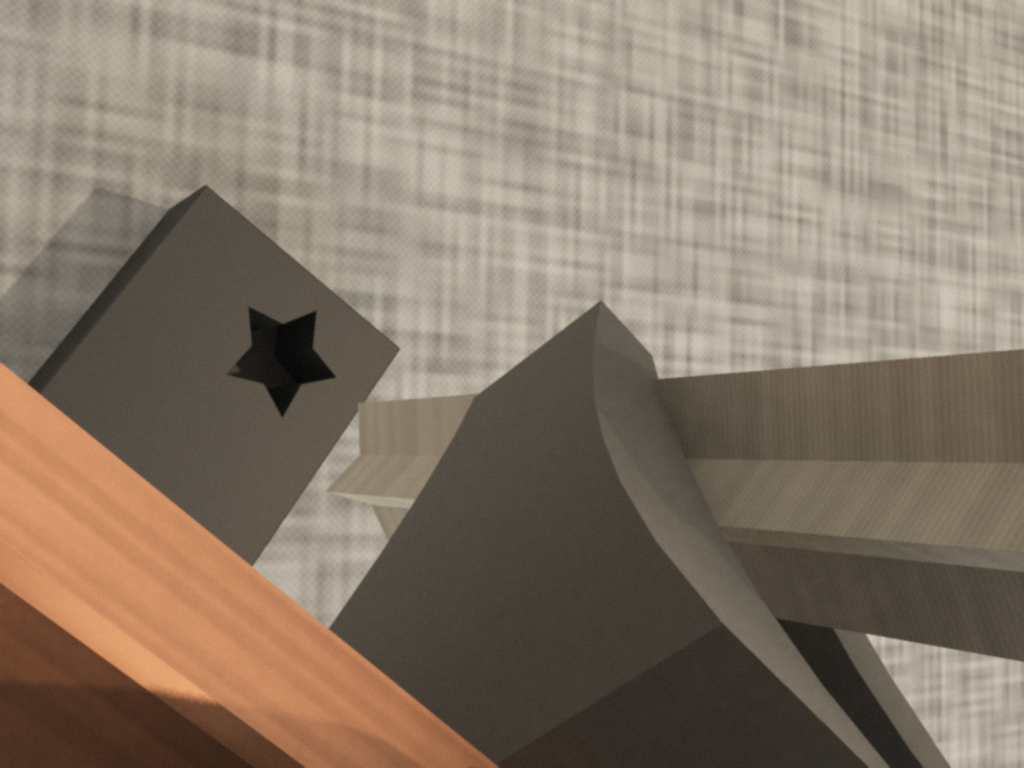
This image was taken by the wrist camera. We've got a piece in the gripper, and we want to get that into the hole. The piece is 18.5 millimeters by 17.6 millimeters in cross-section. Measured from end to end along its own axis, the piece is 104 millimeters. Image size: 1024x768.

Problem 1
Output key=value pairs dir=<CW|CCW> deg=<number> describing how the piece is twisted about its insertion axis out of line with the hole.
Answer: dir=CW deg=4

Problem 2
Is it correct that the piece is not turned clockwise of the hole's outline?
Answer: No

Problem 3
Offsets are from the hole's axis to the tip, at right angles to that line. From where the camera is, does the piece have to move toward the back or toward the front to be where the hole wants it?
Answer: back

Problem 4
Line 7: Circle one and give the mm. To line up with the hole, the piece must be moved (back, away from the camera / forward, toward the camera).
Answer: Back, away from the camera, 17 mm
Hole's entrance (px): (282, 357)
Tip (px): (396, 470)
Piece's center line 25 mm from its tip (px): (499, 474)
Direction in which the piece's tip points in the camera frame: [-0.52, 0.05, 0.85]
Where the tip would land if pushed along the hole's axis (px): (202, 462)
